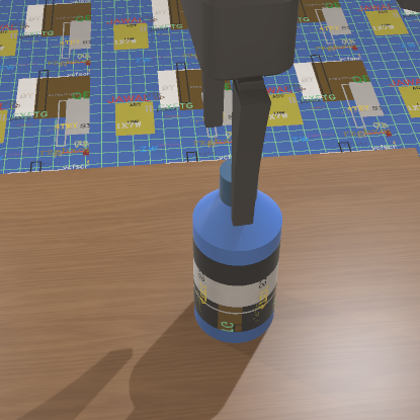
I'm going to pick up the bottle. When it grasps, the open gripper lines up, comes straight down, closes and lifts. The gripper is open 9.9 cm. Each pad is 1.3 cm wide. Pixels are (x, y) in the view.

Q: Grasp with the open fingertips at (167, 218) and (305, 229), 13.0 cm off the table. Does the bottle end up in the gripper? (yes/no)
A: no
